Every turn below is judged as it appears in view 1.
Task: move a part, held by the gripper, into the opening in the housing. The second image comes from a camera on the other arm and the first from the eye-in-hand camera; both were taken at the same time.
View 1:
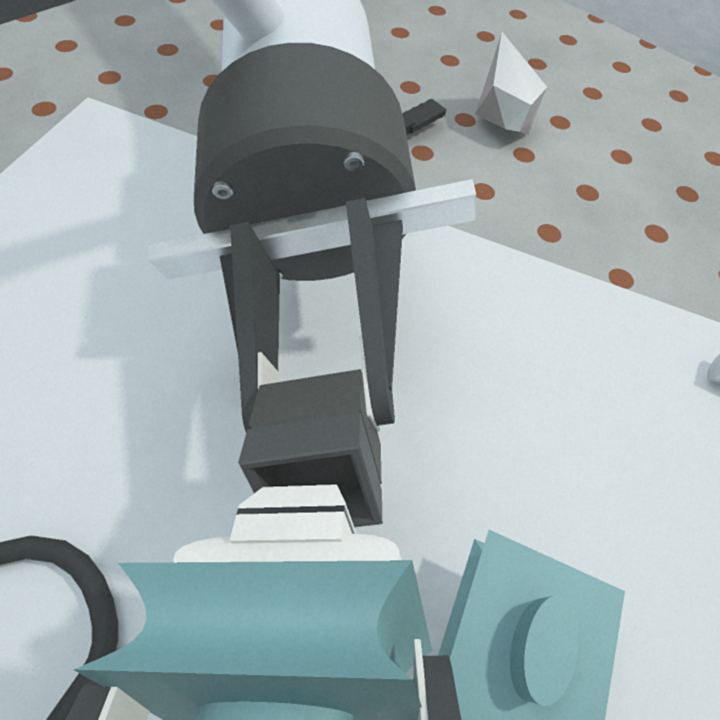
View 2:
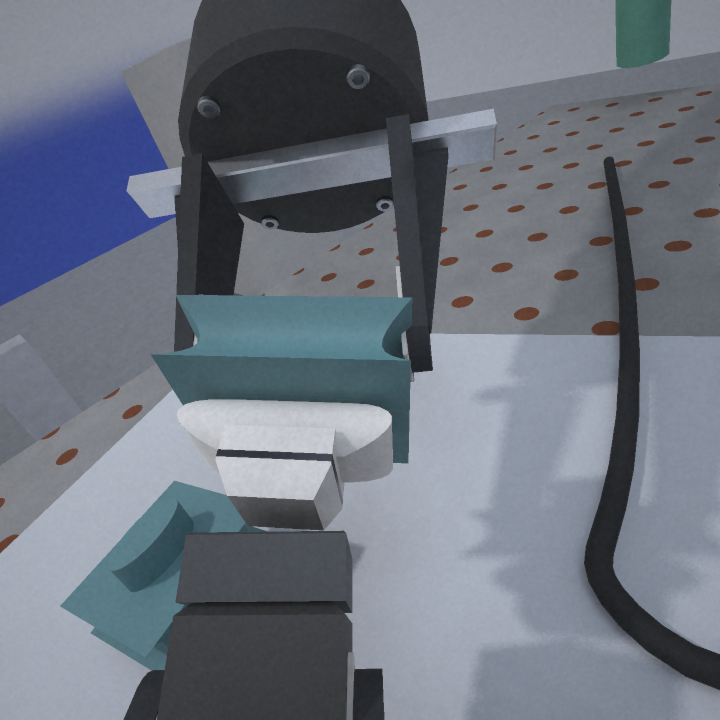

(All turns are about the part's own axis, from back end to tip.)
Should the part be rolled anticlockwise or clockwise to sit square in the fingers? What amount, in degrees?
Clockwise, 7°
